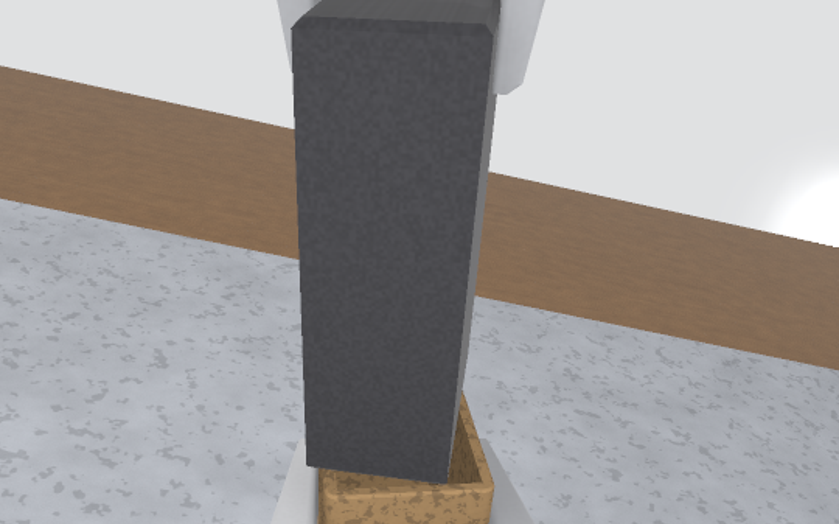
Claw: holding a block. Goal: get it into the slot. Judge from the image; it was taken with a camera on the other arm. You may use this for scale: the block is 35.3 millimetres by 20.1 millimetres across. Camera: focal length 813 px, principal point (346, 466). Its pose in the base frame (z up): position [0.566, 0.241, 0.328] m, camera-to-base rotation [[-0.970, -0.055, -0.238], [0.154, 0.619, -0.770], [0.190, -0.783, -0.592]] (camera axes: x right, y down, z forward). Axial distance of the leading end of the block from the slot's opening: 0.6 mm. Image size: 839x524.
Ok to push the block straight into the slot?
Not yet. Roll the block 16 degrees anticlockwise, as seen from its back end. Then push it straight in.
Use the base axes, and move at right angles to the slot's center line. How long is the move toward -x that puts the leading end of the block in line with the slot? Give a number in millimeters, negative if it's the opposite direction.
0
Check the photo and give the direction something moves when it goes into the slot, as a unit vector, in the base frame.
[-0.19, 0.00, -0.98]
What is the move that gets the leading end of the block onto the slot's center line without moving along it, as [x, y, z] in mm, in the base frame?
[-0.1, 0.0, 0.0]
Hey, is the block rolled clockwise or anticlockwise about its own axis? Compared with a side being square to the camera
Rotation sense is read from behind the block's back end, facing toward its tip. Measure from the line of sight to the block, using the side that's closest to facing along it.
Clockwise
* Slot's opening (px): (394, 413)
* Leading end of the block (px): (394, 410)
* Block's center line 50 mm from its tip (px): (411, 66)
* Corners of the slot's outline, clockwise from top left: (323, 356), (440, 352), (482, 482), (336, 489)
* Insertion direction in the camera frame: [0.00, 0.78, 0.63]
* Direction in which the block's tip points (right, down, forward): [0.00, 0.78, 0.63]
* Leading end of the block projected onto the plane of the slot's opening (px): (394, 413)
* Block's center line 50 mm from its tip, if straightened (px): (411, 66)
